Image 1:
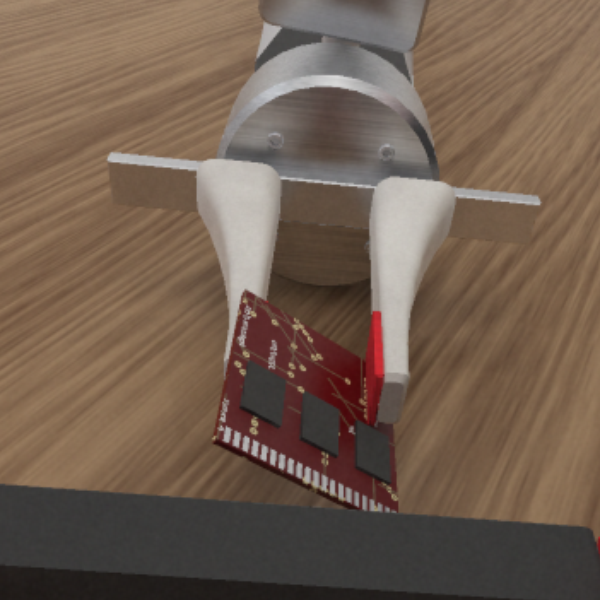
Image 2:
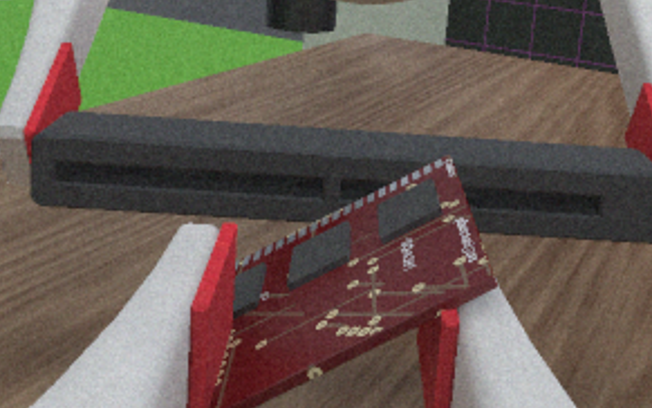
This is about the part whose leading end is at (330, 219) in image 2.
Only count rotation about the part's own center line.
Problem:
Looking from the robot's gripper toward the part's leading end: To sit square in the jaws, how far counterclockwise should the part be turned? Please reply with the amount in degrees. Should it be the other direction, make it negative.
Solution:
-31.5
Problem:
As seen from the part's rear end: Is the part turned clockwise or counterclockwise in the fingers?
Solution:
Counterclockwise
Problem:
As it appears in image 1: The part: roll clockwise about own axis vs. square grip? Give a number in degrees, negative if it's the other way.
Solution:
+31.5
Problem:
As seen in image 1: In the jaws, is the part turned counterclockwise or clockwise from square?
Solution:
Clockwise
